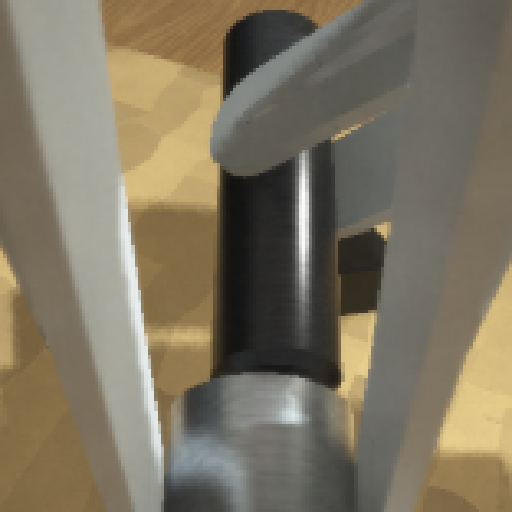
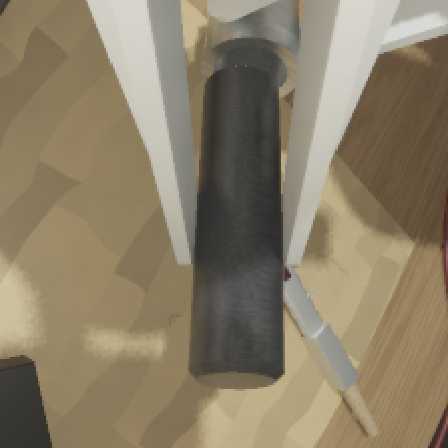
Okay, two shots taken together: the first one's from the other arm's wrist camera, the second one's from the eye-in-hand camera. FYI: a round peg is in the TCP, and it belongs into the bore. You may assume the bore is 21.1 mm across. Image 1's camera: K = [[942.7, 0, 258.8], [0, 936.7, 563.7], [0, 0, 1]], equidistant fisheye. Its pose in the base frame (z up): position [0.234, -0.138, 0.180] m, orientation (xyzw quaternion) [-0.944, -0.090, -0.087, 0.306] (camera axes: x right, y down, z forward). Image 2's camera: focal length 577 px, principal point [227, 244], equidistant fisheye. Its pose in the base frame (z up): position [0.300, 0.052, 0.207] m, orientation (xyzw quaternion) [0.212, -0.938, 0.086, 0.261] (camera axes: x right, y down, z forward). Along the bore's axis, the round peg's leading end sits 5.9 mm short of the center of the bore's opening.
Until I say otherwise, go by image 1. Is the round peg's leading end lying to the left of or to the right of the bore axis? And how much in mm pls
right, 2.3 mm
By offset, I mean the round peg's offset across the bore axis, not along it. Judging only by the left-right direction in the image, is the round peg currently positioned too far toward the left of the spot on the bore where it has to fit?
No
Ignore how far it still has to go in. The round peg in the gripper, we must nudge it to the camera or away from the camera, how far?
To the camera, 1.1 mm.
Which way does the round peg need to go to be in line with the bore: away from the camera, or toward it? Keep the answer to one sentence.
It needs to go toward the camera.
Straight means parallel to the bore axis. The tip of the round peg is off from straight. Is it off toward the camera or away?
away
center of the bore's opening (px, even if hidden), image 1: [261, 420]
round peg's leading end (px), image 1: [276, 390]
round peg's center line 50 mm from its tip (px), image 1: [276, 150]
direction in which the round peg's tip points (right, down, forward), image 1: [-0.01, 0.96, -0.28]
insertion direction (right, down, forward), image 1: [-0.02, 0.95, -0.33]
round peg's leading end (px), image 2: [241, 85]
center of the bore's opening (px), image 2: [250, 72]
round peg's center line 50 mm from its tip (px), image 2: [238, 250]
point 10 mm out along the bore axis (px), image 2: [249, 99]
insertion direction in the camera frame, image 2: [0.07, -0.90, 0.42]
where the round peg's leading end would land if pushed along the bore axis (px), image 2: [242, 69]
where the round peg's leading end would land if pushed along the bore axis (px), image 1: [276, 423]
